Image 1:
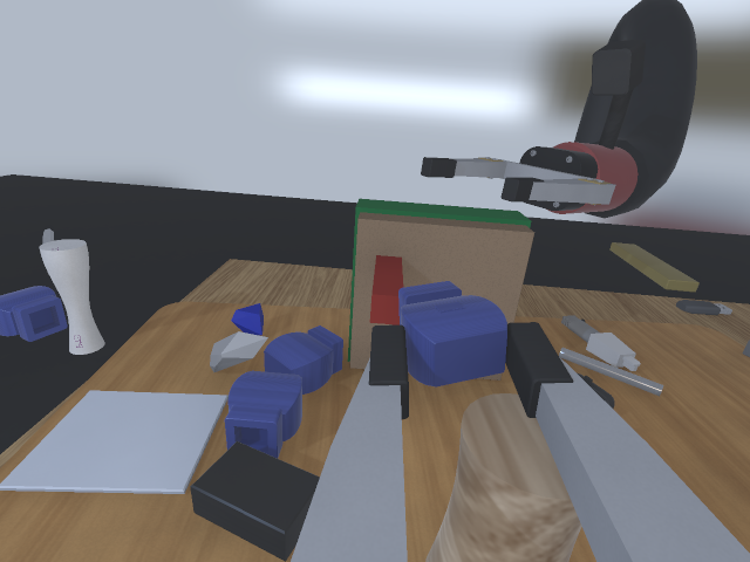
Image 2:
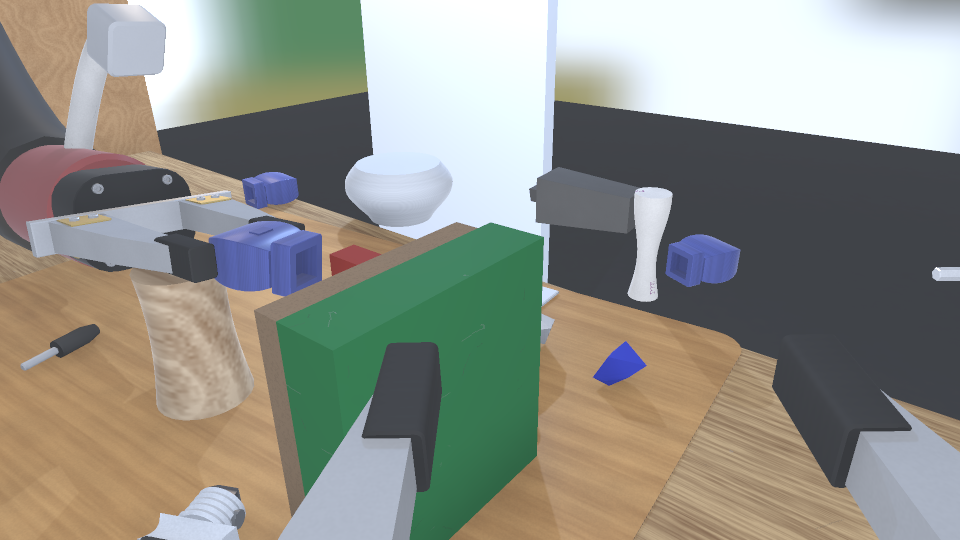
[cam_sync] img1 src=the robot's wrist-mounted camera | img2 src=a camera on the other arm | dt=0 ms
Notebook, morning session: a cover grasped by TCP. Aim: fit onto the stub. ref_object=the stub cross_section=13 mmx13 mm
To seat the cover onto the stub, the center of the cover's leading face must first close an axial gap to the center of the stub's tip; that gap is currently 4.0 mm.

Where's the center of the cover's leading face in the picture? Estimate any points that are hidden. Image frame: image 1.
[425, 309]
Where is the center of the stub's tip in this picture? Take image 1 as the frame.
[386, 310]
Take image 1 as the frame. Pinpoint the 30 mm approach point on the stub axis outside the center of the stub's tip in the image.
[385, 349]
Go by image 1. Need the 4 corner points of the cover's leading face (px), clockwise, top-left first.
[398, 288], [451, 280], [450, 329], [399, 338]
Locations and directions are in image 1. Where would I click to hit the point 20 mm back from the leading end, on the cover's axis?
[446, 332]
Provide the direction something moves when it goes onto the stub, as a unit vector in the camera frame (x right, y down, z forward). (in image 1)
[0.04, -0.38, 0.92]
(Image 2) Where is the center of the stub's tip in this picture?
[343, 263]
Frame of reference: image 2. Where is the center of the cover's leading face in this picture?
[306, 265]
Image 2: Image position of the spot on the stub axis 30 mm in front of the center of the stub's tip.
[299, 246]
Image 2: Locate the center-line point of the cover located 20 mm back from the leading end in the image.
[265, 256]
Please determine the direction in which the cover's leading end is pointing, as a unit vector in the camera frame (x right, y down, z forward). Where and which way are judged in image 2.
[0.93, 0.20, -0.31]
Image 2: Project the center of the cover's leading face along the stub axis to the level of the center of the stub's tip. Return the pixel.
[313, 268]
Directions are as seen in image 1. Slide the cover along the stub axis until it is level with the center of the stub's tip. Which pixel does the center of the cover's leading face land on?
[424, 305]
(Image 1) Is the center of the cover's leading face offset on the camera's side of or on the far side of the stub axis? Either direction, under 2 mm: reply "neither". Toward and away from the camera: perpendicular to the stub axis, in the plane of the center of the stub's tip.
neither
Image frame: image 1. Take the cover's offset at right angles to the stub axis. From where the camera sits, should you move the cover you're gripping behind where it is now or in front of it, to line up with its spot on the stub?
Behind
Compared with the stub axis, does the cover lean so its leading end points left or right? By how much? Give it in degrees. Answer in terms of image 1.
18 degrees left
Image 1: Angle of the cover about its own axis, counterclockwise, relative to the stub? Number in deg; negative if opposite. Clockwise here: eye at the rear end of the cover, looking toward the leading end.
7
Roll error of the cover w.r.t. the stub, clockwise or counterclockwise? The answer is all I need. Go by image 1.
Counterclockwise
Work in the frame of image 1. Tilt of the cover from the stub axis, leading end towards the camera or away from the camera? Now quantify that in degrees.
1 degree away
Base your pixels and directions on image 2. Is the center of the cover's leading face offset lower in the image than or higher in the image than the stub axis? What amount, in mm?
6.3 mm lower
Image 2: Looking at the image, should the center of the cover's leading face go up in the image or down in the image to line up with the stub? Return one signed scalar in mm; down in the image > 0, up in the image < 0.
-6.3
